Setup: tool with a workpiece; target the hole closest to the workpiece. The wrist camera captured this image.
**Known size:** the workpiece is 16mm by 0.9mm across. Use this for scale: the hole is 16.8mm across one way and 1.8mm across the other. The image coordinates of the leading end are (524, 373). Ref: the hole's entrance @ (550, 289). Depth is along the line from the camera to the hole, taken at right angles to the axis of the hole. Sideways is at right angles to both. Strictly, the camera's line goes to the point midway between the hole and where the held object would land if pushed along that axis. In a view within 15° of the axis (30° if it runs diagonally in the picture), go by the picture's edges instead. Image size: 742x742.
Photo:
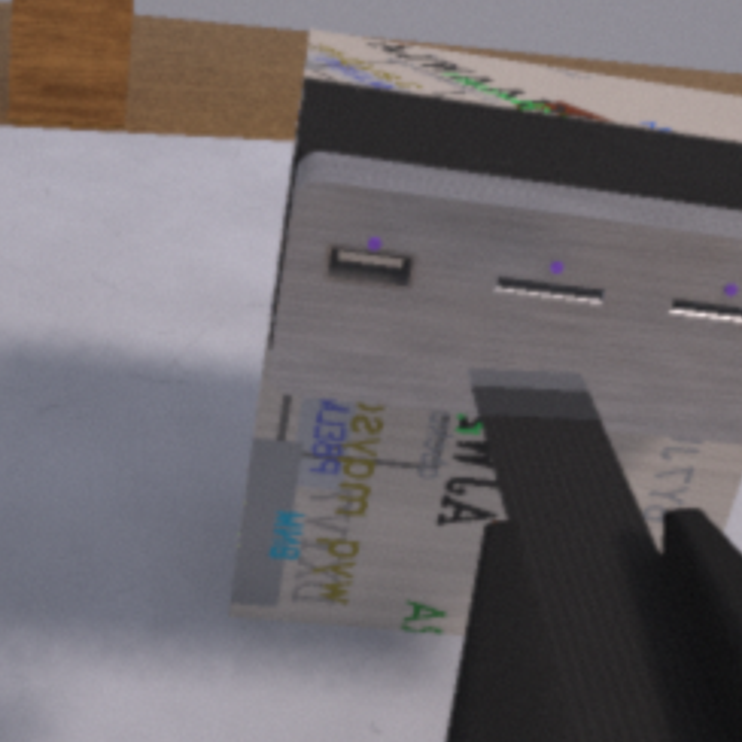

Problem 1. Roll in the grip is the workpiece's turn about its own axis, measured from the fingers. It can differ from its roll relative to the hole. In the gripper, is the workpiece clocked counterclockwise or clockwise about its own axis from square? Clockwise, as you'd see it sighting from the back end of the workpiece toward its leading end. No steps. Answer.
Clockwise
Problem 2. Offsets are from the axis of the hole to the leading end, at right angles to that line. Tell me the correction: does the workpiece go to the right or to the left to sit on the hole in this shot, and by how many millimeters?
To the right, 8.1 millimeters
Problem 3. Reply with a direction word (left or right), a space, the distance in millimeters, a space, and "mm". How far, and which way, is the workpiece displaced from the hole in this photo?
left 8.1 mm
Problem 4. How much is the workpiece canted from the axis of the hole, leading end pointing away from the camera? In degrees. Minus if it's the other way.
-5
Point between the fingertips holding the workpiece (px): (589, 550)
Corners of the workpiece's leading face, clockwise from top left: (468, 367), (580, 373), (579, 378), (467, 372)
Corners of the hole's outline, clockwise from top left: (499, 278), (604, 291), (601, 301), (496, 288)
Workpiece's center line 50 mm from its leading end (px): (645, 711)
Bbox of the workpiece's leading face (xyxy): [467, 367, 580, 378]
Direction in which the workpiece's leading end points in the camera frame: [-0.09, -0.41, 0.91]
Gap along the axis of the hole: 17.8 mm
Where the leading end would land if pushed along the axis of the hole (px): (502, 311)
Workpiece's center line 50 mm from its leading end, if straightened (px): (633, 682)
